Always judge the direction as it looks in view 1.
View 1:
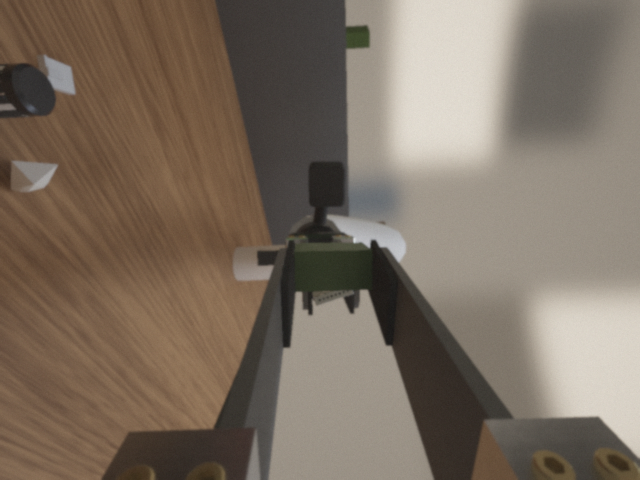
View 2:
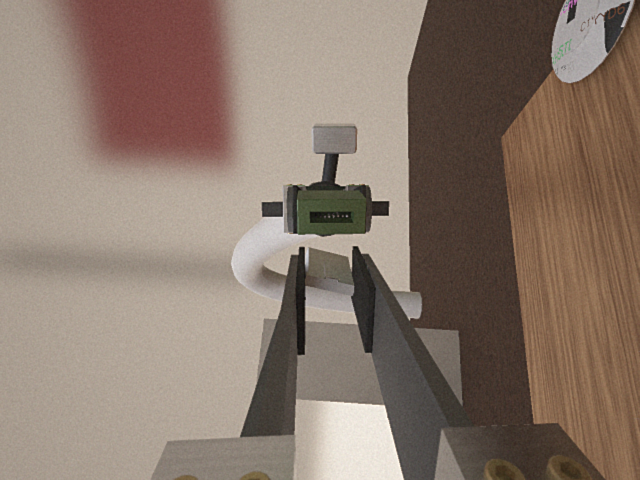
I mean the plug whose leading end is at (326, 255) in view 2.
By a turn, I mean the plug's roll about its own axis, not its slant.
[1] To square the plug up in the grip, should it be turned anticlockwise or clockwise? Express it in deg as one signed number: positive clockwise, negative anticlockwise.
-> 16
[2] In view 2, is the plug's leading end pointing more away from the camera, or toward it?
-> away
